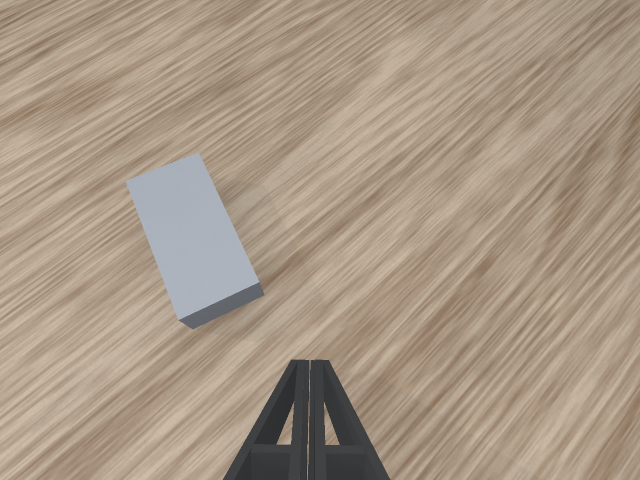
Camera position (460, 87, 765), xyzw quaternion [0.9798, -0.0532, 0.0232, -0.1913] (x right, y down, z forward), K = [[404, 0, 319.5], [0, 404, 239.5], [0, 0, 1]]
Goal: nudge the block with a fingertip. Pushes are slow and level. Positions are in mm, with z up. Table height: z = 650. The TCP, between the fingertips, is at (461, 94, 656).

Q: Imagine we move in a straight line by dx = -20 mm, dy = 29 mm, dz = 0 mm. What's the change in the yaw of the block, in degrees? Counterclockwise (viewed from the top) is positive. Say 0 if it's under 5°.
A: 0

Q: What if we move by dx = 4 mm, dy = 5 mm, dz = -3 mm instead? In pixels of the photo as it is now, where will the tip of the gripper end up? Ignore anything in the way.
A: (323, 355)
